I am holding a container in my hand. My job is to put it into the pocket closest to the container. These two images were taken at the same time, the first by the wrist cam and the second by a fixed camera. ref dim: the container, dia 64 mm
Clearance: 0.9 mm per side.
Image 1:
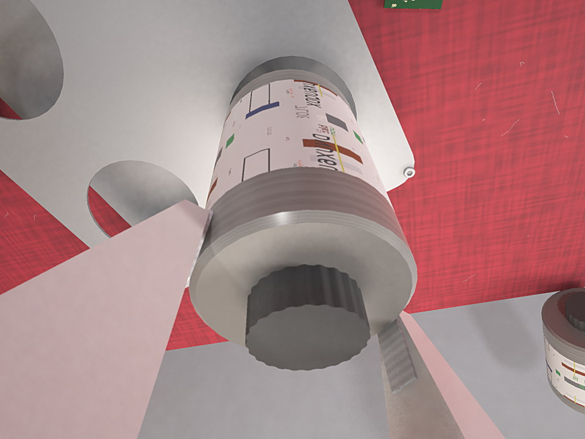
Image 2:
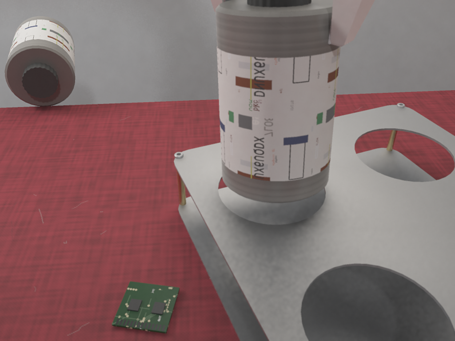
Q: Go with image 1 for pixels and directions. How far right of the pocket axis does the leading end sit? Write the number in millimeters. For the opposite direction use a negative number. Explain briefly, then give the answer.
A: Leading end at (289, 134), pocket at (292, 126)
Gap along the axis ≈ 7.2 mm
Pushed straight in, it lands at (289, 129)
Its miss has a component of 2.8 px left
Scale that way ≈ 1.95 px/mm
Offset = 2.8 / 1.95 = 1.4 mm
So: -1.4
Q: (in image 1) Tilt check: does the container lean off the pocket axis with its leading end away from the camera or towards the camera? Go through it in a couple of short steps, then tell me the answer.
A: If it were straight, the container would be seen about 19° from end-on
It's seen about 27° from end-on
Its back end leans 27 - 19 = 8° away from the camera, so its leading end points towards the camera
So: towards
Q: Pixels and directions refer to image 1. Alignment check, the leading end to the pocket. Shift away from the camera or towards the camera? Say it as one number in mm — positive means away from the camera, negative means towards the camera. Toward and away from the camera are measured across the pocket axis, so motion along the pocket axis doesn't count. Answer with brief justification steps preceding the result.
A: Image 1: leading end at (289, 134), pocket at (292, 126)
Image 2: leading end at (274, 177), pocket at (271, 187)
Let g be the gap along the axis, d the offset away from image 1's camera, and s the offset to the right in image 1
s ≈ -1.4 mm
In image 1 it looks 3.9 mm out along the axis: 0.31 g + 0.95 d + 0.01 s = 3.9
In image 2 it looks 6.7 mm out along the axis: 0.78 g + 0.62 d + 0.02 s = 6.7
Solving: g = 7.2 mm, d = 1.8 mm
So: -1.8
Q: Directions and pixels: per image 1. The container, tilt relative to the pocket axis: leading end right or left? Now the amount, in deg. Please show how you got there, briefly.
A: Leading end at (289, 134)
50 mm back along its center line: (294, 195)
If it were straight, that would be at (288, 179)
The difference has a component of 6.4 px right
At about 2.61 px/mm, that's 6.4 / 2.61 = 2.5 mm
Its back end leans asin(2.5 / 50) = 3° that way, so its leading end points left
So: left, 3°
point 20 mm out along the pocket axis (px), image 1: (292, 140)
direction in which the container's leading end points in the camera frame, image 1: [-0.05, -0.66, 0.75]
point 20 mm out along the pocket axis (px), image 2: (273, 161)
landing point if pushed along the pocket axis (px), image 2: (273, 186)
